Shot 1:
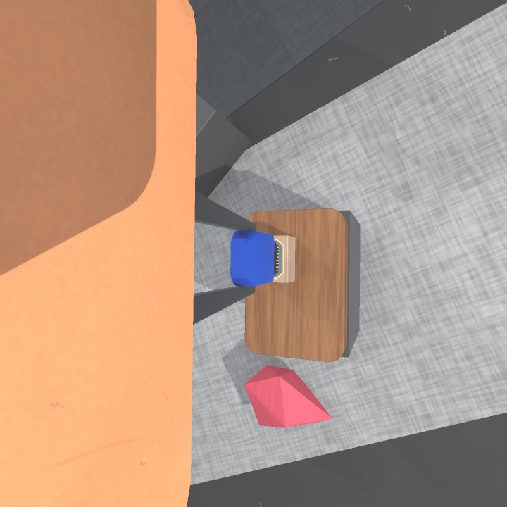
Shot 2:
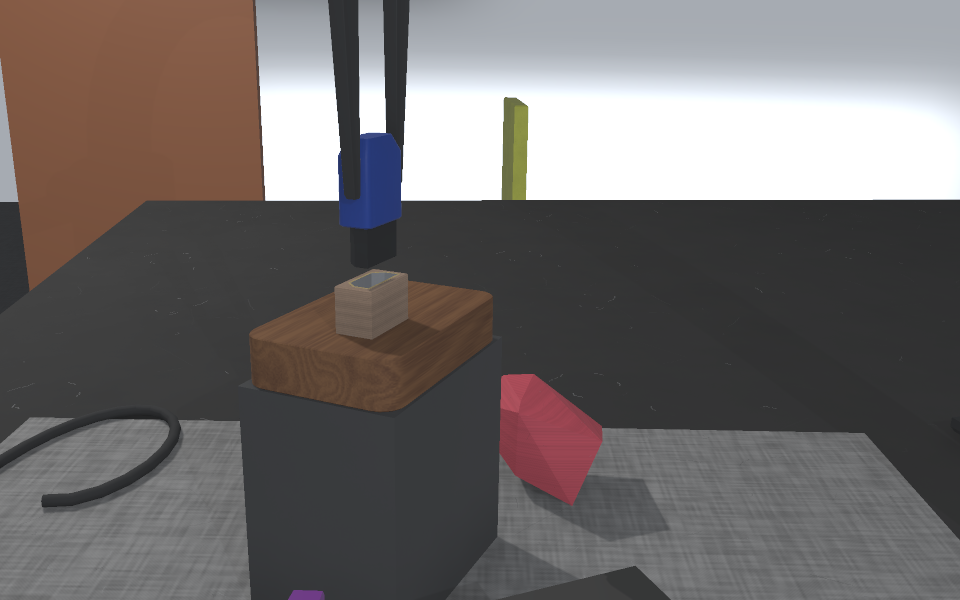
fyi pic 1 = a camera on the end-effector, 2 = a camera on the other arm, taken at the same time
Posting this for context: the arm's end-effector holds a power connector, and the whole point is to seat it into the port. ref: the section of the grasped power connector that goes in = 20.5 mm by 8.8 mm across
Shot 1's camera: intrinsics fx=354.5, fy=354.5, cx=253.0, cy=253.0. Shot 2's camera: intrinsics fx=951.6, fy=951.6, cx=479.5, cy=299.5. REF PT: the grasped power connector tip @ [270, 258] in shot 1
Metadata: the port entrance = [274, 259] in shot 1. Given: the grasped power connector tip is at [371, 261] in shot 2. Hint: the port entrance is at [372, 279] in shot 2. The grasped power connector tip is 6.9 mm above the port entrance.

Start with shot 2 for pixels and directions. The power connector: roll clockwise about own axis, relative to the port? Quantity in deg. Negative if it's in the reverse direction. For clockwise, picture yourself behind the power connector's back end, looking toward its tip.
0
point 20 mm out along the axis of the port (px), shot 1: [263, 258]
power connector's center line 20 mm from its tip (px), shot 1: [258, 258]
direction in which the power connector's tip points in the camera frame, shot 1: [0.35, 0.02, 0.94]
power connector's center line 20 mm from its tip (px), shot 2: [370, 205]
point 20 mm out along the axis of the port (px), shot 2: [371, 224]
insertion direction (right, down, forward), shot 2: [-0.02, 0.96, 0.29]
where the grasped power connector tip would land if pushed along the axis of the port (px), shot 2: [372, 279]
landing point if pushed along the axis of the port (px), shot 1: [274, 258]
